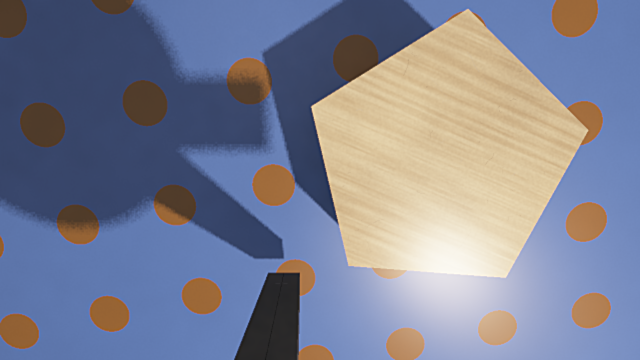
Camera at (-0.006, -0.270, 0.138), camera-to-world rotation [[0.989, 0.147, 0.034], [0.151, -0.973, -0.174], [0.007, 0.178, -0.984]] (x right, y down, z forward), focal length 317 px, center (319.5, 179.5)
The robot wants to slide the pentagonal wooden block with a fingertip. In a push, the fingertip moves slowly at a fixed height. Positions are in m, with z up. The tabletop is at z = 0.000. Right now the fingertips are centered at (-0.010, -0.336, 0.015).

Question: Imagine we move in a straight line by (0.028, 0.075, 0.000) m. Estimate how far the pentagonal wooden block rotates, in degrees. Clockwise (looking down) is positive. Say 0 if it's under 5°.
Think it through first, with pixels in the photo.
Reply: The push goes from (284, 280) to (382, 108).
In the photo, it goes mostly up.
The center of mass is at (423, 156). Projected to the push's height, it's at (418, 155).
The push's line passes left of the center of mass.
Pushing up, left of the center of mass, turns it clockwise.
Answer: 21
